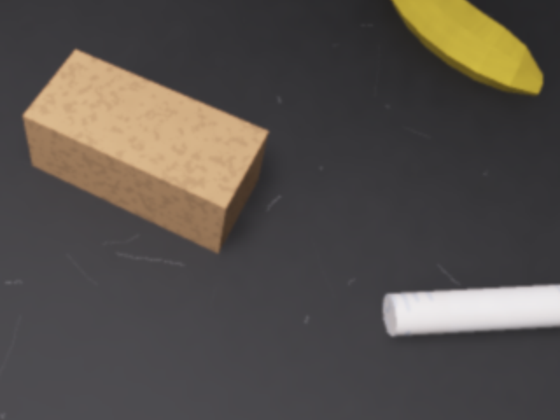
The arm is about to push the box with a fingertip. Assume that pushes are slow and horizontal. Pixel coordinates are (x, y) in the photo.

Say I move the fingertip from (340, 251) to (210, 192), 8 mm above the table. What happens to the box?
It slides along with almost no turn.
